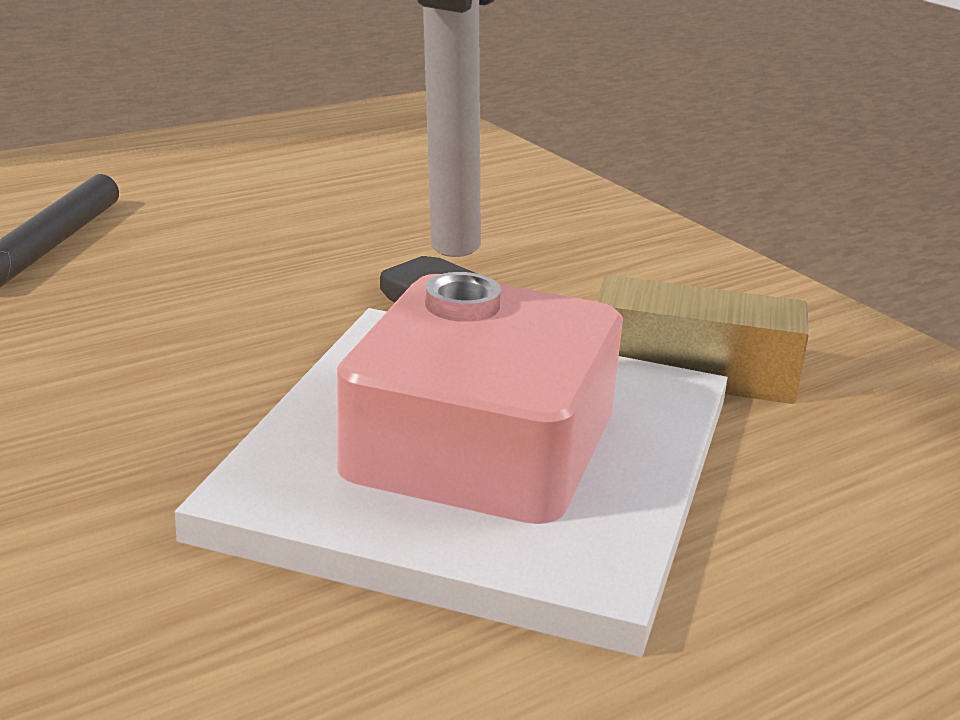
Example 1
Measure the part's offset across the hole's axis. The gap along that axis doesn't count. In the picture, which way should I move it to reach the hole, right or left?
right

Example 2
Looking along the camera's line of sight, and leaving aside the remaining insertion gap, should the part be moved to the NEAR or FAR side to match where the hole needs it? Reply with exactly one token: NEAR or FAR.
NEAR

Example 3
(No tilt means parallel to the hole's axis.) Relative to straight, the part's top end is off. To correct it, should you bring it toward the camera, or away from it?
away

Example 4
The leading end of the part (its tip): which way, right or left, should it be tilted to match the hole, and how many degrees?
Left, 4°
